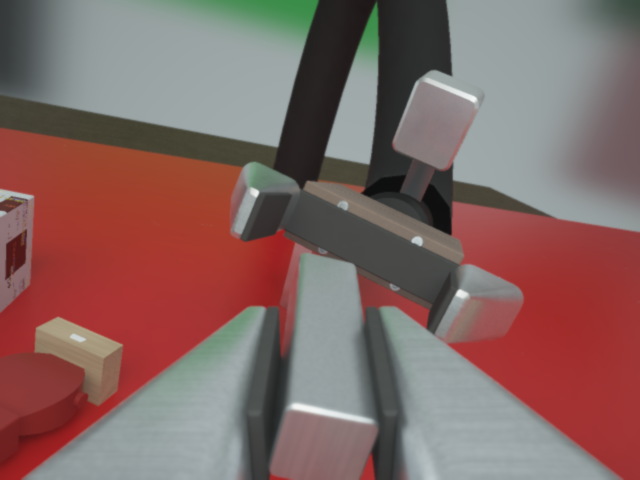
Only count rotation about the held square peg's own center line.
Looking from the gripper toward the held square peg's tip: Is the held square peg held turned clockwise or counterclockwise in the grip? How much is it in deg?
15 deg clockwise
